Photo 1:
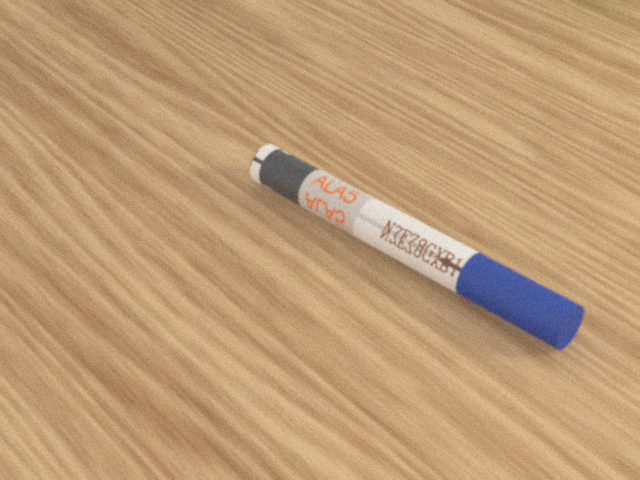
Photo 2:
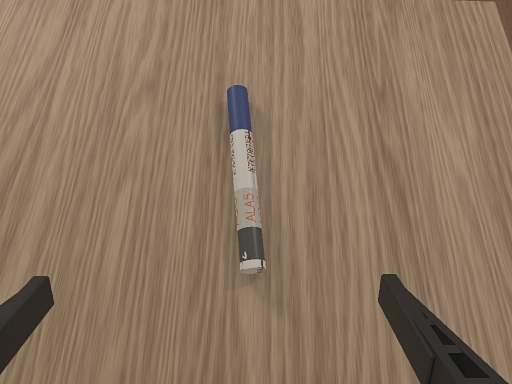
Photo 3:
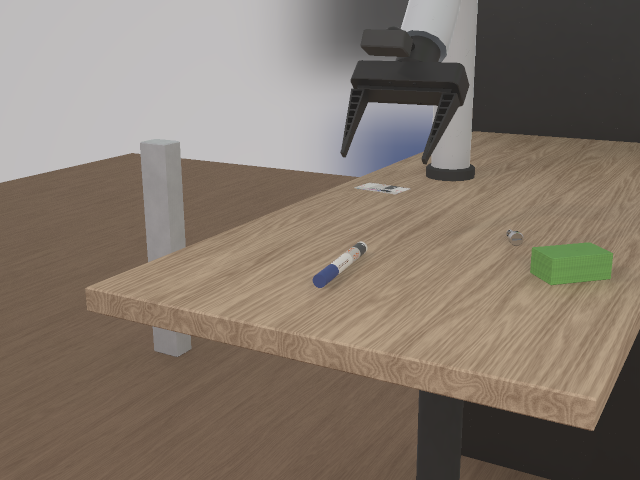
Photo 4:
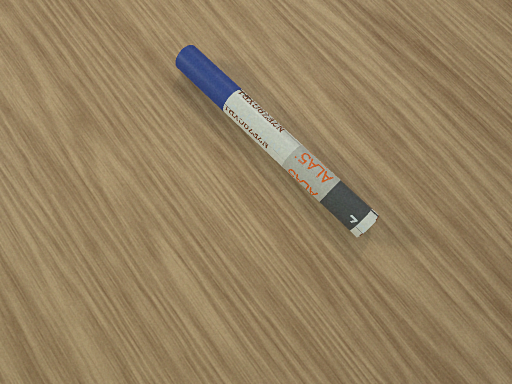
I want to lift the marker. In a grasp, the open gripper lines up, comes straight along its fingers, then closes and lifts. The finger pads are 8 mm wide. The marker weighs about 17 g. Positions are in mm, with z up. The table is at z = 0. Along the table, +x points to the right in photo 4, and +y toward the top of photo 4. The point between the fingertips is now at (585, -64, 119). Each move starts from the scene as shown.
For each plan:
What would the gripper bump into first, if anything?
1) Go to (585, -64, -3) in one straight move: The table
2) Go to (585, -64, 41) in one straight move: Nothing
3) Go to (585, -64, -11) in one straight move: The table
